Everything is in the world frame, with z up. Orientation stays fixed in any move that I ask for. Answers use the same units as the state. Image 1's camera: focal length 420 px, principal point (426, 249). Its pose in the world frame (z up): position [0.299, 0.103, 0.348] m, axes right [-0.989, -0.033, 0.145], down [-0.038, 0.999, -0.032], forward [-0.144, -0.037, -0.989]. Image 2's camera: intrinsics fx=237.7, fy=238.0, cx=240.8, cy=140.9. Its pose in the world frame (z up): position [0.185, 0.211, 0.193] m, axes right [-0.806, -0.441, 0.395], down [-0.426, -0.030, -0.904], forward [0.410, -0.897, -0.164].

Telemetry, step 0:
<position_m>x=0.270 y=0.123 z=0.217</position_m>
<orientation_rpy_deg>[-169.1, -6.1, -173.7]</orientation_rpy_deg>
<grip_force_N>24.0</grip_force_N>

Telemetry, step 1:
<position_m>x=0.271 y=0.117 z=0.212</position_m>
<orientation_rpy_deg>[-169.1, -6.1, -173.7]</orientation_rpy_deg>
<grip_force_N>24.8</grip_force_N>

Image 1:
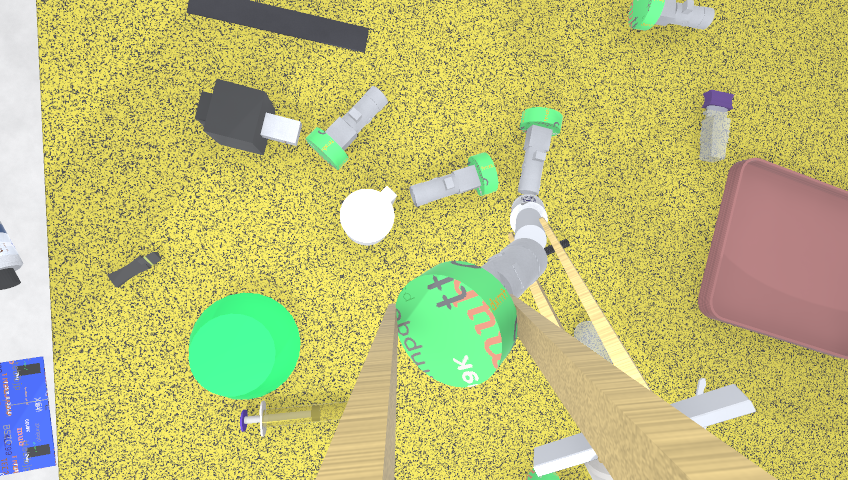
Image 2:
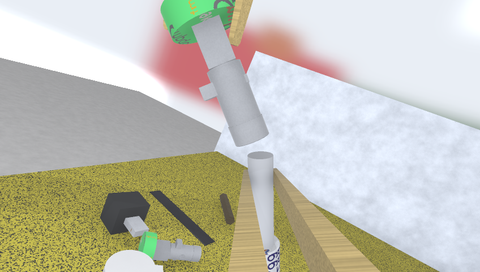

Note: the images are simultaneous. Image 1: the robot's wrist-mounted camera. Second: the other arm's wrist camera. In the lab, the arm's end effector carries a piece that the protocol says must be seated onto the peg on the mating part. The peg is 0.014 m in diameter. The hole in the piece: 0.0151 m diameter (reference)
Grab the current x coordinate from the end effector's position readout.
0.271 m

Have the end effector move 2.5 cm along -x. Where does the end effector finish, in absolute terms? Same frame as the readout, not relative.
x=0.246 y=0.117 z=0.212

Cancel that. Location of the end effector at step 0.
x=0.270 y=0.123 z=0.217

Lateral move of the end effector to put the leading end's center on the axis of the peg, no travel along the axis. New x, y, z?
x=0.270 y=0.111 z=0.214

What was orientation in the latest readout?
[-169.1, -6.1, -173.7]
